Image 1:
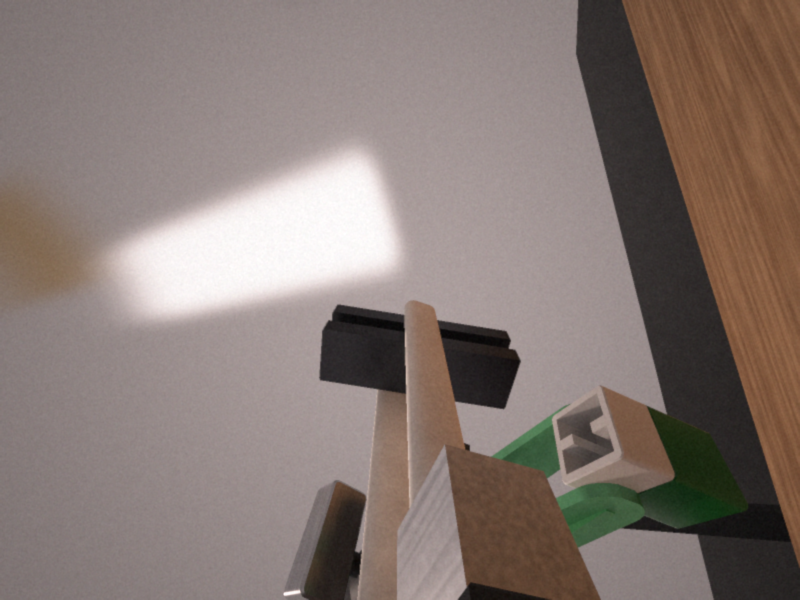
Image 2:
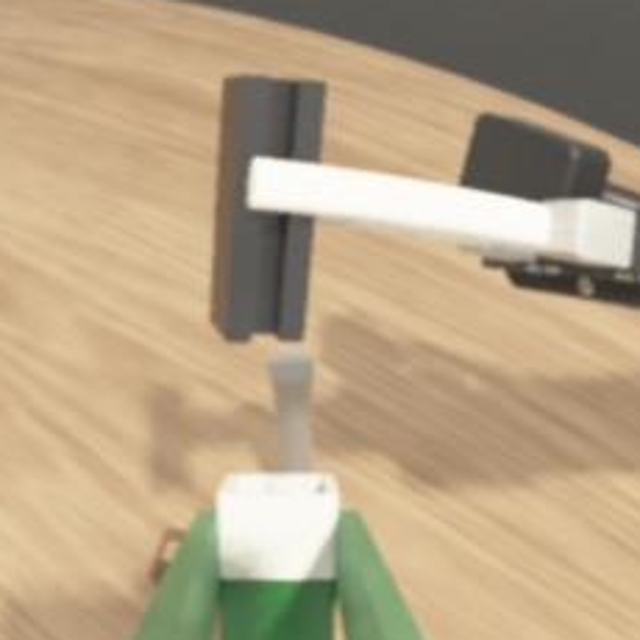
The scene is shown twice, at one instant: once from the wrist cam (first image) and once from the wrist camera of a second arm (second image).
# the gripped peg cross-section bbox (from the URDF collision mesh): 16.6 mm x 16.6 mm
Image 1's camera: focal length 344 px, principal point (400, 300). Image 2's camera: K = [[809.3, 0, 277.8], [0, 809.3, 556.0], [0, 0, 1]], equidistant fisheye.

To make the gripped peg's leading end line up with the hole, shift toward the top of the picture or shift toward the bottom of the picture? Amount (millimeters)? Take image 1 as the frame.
Down, 9.1 mm

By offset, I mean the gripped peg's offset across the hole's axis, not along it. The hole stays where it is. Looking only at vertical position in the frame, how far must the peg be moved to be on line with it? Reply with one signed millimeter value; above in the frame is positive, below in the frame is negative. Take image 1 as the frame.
-9.1 mm

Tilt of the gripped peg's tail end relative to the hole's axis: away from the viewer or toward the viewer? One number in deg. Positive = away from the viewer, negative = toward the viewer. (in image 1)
+8.2

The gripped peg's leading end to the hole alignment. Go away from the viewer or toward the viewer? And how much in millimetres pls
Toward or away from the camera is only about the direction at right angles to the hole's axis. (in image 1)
Away, 1.9 mm

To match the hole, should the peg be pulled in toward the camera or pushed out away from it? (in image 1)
Pushed out

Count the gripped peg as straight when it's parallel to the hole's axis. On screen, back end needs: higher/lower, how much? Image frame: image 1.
Higher, 13.9°

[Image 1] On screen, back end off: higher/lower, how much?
Lower, 13.9°

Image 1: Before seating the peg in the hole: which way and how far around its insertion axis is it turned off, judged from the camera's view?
counterclockwise 18.3°

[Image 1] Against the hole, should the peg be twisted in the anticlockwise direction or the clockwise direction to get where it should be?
clockwise

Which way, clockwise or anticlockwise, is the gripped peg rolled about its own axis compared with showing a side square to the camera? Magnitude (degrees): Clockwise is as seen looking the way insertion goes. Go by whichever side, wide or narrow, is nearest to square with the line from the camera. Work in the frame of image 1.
Clockwise, 31.5°
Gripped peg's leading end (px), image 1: (506, 368)
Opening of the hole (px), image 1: (581, 433)
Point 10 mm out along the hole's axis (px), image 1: (554, 421)
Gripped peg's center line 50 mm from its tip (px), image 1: (339, 342)
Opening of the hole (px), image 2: (279, 484)
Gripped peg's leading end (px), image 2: (255, 332)
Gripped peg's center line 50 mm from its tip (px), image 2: (272, 95)
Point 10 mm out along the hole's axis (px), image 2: (279, 436)
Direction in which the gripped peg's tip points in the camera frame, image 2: [-0.07, 0.85, 0.52]
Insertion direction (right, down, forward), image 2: [0.00, 0.96, 0.27]
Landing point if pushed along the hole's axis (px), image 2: (255, 477)
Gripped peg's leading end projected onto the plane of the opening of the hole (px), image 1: (595, 407)

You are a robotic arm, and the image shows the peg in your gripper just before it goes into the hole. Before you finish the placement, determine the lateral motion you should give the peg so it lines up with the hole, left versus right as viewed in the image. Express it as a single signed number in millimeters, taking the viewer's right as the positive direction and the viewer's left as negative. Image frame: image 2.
+5.0 mm

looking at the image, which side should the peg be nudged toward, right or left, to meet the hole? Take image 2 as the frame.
right
